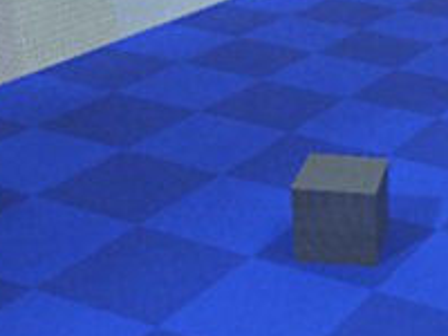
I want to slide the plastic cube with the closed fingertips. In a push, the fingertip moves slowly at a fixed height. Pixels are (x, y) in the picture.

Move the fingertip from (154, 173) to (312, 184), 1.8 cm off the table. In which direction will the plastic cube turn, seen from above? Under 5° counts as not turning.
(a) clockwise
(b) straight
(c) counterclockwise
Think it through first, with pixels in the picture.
In the picture, it goes mostly right.
The center of mass is at (342, 209). Projected to the push's height, it's at (342, 187).
The push's line passes through the center of mass.
Pushing right, through the center of mass, slides it with almost no turn.
Answer: b
